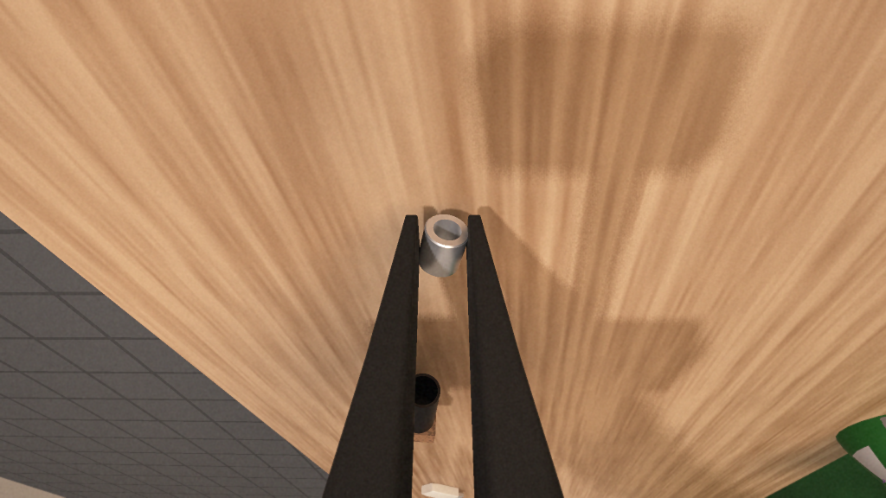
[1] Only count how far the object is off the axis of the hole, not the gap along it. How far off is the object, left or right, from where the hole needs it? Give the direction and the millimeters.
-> 0.8 mm left
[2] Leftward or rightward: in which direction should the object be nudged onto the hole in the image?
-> Rightward
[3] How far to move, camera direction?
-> 5.3 mm toward the camera.
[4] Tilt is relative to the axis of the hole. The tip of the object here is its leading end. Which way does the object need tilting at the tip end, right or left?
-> Right
